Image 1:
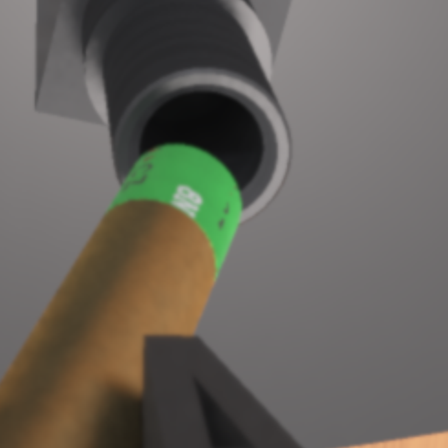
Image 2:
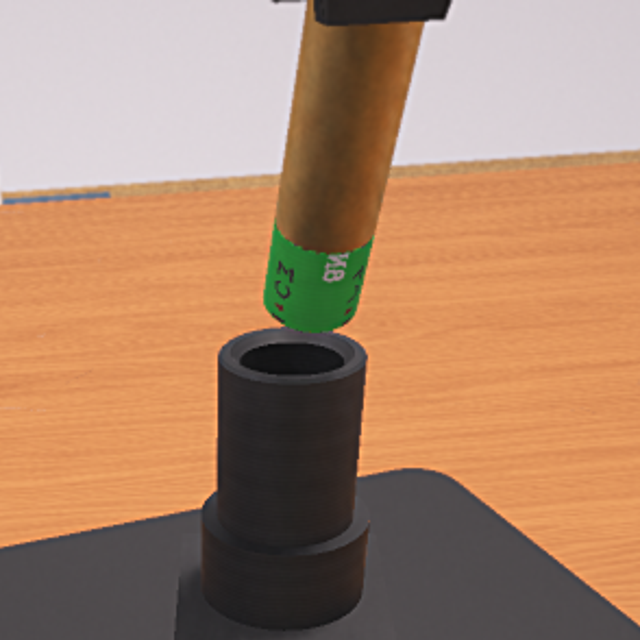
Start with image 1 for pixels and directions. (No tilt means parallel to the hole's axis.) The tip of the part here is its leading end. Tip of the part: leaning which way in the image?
Right
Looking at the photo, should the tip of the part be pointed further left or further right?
It should be pointed further left.
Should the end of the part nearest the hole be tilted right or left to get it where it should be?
left
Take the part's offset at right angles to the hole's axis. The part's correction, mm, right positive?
2.7 mm
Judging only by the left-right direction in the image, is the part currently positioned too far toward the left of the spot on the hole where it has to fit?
Yes
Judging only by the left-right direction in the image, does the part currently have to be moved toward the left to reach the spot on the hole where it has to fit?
No
